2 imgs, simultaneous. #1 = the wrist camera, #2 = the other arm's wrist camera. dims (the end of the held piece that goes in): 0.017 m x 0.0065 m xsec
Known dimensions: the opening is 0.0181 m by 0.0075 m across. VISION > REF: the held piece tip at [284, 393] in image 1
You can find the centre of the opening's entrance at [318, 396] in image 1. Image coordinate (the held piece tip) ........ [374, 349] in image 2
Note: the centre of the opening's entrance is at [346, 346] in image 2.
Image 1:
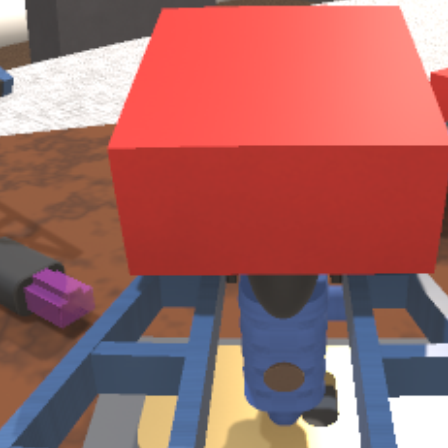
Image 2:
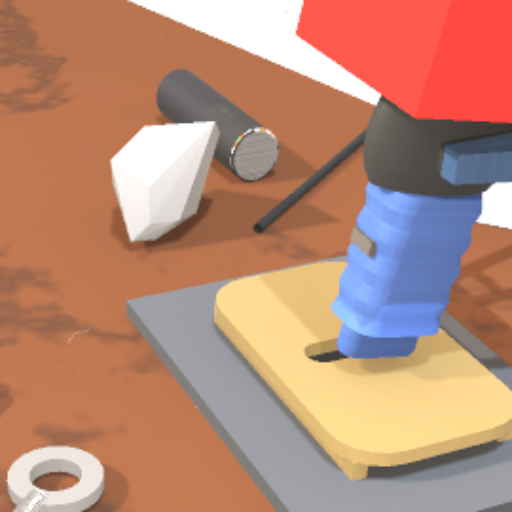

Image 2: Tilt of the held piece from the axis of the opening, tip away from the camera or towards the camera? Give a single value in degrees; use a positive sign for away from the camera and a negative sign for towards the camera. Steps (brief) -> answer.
If it were straight, the held piece would be seen about 59° from end-on
It's seen about 65° from end-on
Its top leans 65 - 59 = 6° away from the camera, so its tip points towards the camera
Answer: -6
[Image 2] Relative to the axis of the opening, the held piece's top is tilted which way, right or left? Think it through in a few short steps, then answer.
Tip at [374, 349]
50 mm back along its center line: [461, 85]
If it were straight, that would be at [412, 86]
The difference has a component of 49.7 px right
At about 6.11 px/mm, that's 49.7 / 6.11 = 8.1 mm
Its top leans asin(8.1 / 50) = 9° that way, so its tip points left
Answer: Right
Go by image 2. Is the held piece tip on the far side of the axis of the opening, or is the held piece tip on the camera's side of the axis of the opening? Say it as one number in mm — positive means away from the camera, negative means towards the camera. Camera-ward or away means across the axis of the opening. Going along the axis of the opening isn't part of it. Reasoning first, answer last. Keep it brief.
Image 2: tip at [374, 349], opening at [346, 346]
Image 1: tip at [284, 393], opening at [318, 396]
Let g be the gap along the axis, d the offset away from image 2's camera, and s the offset to the right in image 2
s ≈ 5.6 mm
In image 2 it looks -0.1 mm out along the axis: 0.86 g + 0.51 d - 0.01 s = -0.1
In image 1 it looks -6.7 mm across the axis (right is positive): 0.87 d - 0.5 s = -6.7
Solving: g = 2.6 mm, d = -4.5 mm
Answer: -4.5
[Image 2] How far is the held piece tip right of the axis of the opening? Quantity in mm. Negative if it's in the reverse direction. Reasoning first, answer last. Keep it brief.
Tip at [374, 349], opening at [346, 346]
Gap along the axis ≈ 2.7 mm
Pushed straight in, it lands at [372, 361]
Its miss has a component of 28.3 px right
Scale that way ≈ 5.09 px/mm
Offset = 28.3 / 5.09 = 5.6 mm
Answer: 5.6
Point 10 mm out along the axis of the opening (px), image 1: [320, 357]
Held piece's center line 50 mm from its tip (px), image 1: [282, 180]
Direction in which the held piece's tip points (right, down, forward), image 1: [0.03, 0.79, 0.62]
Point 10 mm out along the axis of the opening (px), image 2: [352, 301]
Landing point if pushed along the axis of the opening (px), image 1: [284, 403]
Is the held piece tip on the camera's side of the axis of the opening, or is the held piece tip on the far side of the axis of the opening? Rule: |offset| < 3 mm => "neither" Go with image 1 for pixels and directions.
neither
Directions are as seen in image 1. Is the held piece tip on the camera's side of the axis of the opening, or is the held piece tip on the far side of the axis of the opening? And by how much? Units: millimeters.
Camera's side, 2.4 mm
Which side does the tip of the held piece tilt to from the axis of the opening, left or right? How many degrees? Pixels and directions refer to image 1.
0 degrees
